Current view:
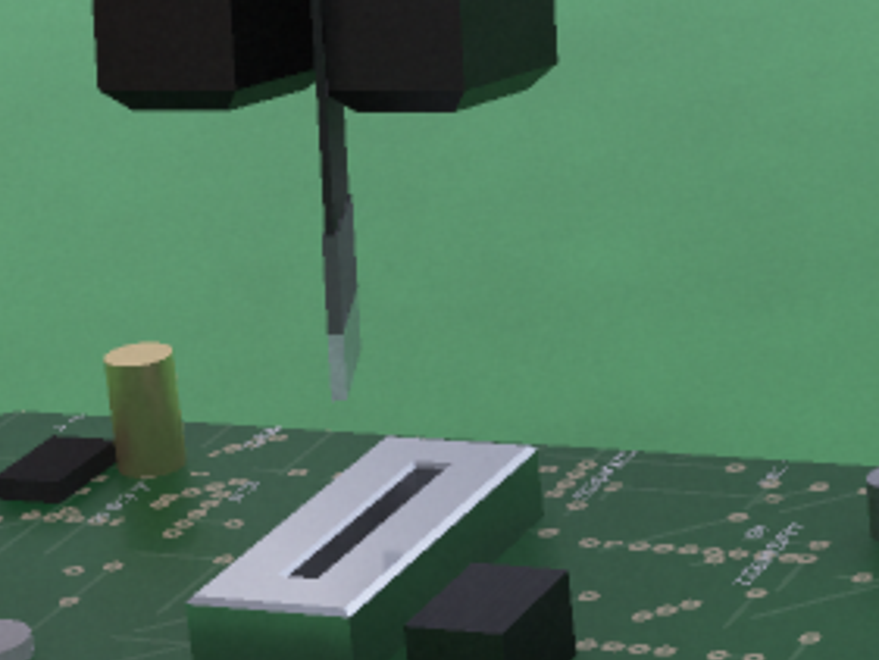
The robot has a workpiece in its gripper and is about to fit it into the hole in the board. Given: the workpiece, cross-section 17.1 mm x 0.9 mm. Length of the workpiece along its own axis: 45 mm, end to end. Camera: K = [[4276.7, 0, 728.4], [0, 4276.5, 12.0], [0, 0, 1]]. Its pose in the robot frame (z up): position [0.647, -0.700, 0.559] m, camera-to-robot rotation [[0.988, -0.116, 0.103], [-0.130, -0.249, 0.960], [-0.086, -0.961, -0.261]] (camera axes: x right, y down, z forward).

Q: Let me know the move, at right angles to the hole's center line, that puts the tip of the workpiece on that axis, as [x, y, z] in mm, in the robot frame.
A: [0.2, -0.1, 0.0]

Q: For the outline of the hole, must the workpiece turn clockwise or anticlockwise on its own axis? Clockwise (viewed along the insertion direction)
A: Clockwise

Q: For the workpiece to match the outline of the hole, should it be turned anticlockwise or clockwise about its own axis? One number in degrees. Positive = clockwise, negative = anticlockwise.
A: 24

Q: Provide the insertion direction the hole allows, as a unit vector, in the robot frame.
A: [0.00, 0.00, -1.00]

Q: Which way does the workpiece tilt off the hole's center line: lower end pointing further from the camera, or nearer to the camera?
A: Nearer

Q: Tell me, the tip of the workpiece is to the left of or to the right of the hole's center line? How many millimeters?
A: 0 mm

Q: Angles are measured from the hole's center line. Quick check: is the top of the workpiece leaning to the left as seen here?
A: No.

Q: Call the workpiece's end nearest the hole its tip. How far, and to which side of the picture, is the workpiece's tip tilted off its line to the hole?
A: 3° to the left

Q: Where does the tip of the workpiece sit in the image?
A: (346,374)

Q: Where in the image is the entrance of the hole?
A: (367,517)

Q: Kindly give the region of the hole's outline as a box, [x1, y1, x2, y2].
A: [283, 462, 445, 576]

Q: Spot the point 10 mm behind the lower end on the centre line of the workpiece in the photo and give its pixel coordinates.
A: (337,214)

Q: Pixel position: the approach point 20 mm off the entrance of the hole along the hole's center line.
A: (331,213)

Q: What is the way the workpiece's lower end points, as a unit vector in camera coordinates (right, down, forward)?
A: [0.05, 0.99, 0.10]

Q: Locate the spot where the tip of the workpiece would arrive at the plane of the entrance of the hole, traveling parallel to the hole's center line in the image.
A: (363,517)

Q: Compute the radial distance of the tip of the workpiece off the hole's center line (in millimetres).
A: 0
